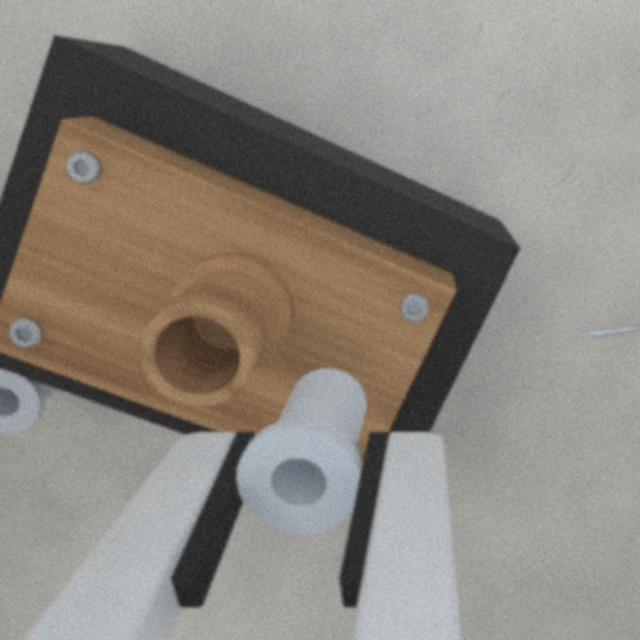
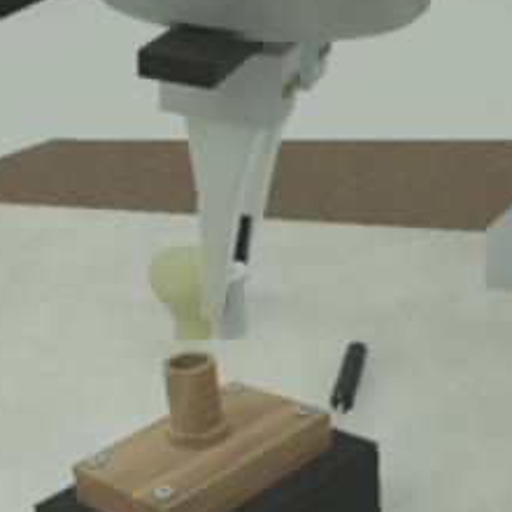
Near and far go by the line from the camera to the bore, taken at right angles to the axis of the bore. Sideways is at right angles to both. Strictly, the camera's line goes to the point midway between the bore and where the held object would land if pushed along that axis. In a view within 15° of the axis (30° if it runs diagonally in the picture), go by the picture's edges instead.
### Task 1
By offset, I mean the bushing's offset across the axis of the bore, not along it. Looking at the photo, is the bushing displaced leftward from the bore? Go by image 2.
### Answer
No
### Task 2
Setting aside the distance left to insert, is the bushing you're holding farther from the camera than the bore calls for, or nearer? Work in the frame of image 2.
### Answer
Farther
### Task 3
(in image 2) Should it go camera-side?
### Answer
Yes.
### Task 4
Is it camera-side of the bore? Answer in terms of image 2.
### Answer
No.
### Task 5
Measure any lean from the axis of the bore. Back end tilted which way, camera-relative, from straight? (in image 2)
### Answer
Toward the camera.
